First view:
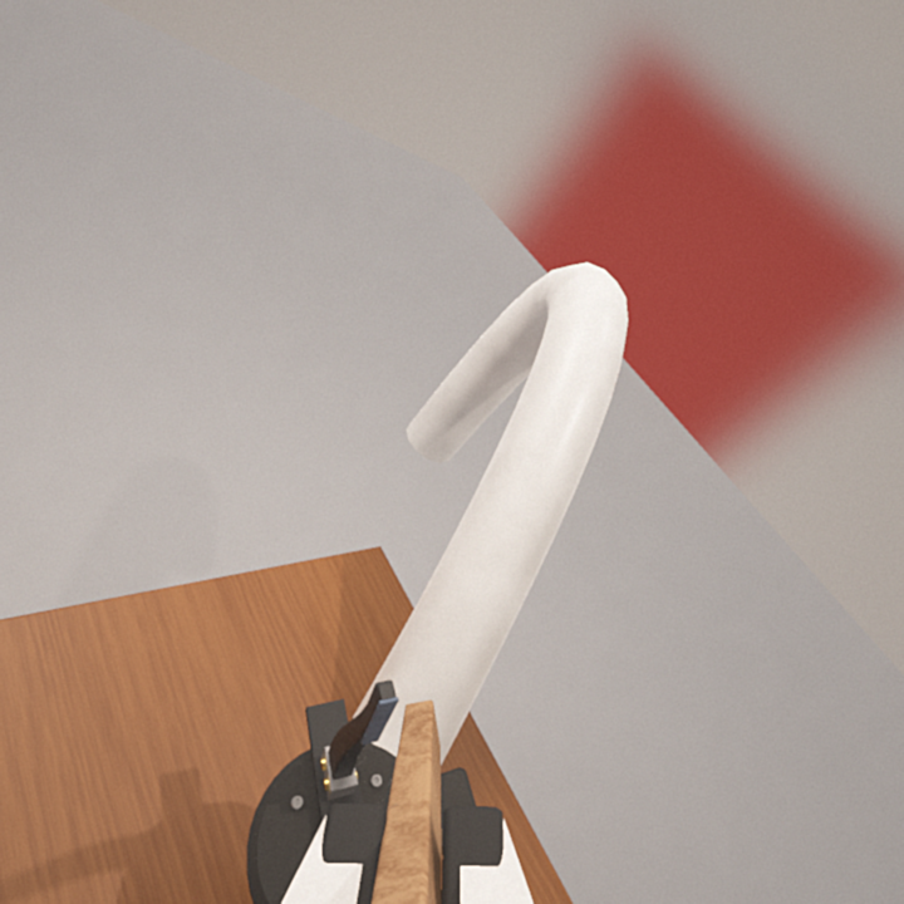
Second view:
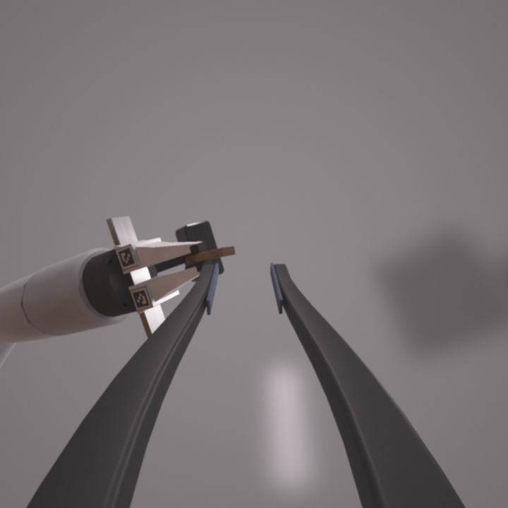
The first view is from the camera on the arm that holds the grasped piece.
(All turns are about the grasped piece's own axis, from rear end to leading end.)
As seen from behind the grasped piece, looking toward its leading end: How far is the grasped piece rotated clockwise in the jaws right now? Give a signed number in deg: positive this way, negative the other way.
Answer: -11

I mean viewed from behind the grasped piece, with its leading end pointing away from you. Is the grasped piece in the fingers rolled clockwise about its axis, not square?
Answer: no

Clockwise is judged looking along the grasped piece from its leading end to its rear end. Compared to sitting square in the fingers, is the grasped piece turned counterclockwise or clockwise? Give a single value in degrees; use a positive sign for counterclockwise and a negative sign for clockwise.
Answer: -11

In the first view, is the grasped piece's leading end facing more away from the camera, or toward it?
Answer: away
